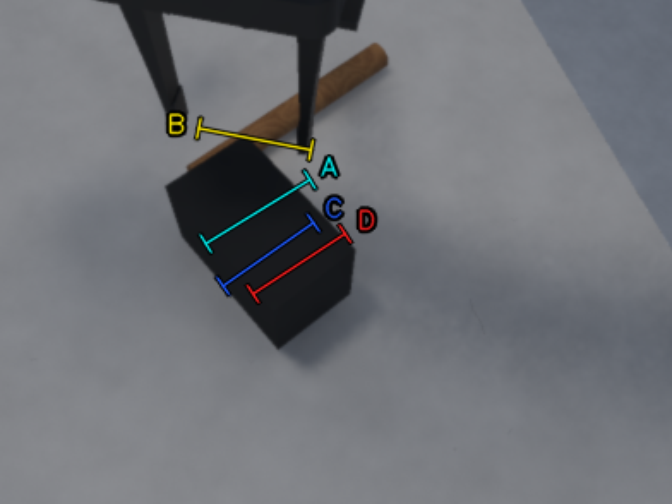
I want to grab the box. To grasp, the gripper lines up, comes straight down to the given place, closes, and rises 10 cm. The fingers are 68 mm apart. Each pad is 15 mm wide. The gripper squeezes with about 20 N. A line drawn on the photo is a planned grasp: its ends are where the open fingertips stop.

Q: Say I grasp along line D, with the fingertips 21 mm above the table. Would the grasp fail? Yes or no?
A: Yes
